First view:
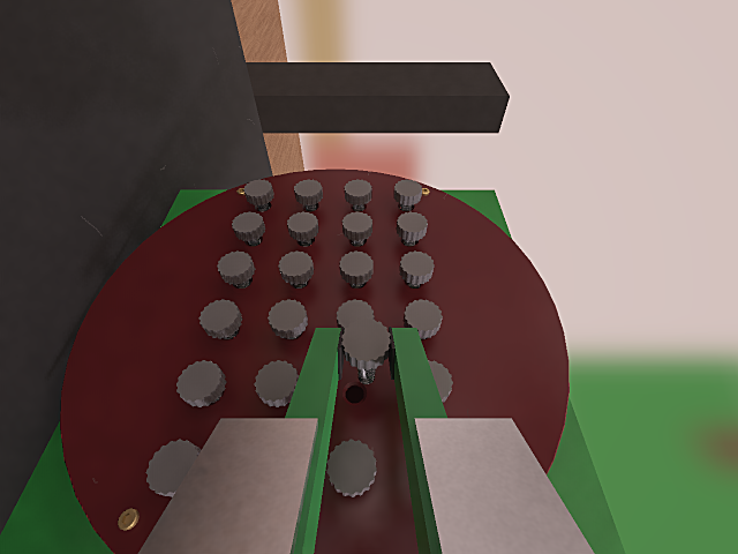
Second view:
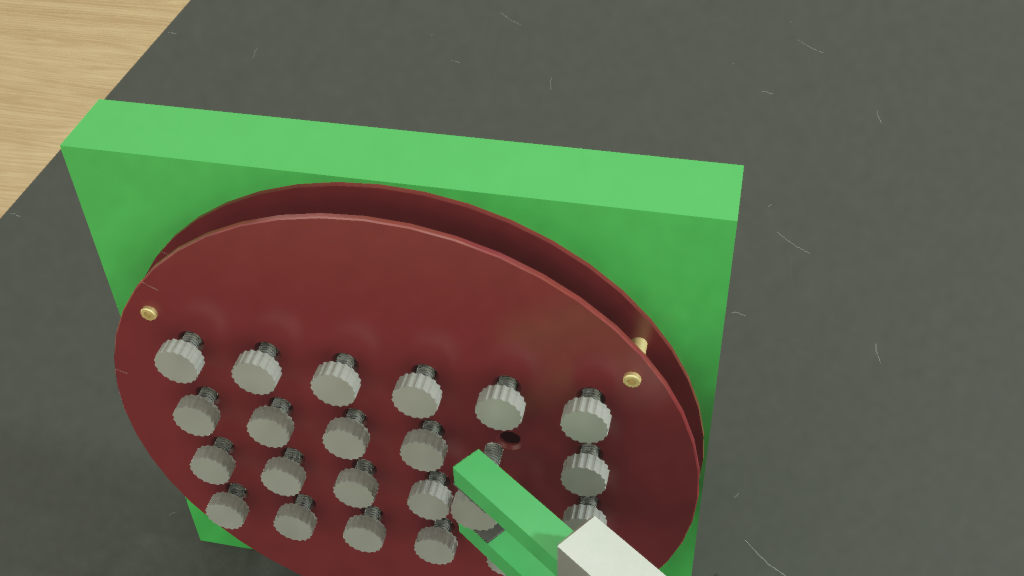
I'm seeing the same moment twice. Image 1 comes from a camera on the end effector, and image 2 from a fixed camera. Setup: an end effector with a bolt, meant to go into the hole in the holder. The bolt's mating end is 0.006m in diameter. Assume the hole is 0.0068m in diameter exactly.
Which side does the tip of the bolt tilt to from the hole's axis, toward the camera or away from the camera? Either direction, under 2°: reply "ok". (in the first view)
ok
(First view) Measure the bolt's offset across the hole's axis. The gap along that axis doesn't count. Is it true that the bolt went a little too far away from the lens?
Yes
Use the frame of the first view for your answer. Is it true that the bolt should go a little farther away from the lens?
No
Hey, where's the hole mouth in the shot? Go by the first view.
[354, 393]
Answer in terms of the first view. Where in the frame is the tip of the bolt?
[366, 376]
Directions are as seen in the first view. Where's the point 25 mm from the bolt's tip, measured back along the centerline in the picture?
[366, 341]
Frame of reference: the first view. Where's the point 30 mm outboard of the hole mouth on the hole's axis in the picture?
[351, 355]
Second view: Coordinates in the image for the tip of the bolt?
[494, 447]
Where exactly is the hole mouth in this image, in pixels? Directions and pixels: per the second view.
[509, 440]
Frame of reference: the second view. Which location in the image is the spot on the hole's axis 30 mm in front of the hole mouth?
[488, 516]
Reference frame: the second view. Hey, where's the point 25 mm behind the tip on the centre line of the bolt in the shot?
[474, 512]
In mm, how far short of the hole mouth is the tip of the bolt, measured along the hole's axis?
7.3 mm
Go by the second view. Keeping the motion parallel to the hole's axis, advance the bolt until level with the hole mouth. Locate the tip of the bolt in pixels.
[499, 430]
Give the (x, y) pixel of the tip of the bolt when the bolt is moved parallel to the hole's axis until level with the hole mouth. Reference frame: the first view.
[366, 384]
